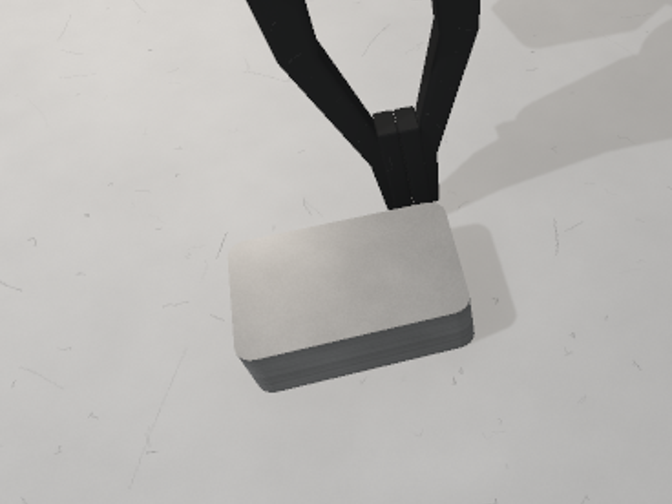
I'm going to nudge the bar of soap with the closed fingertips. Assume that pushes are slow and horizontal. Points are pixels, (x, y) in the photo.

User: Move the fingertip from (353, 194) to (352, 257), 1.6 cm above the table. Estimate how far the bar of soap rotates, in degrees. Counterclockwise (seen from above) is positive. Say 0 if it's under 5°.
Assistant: 0
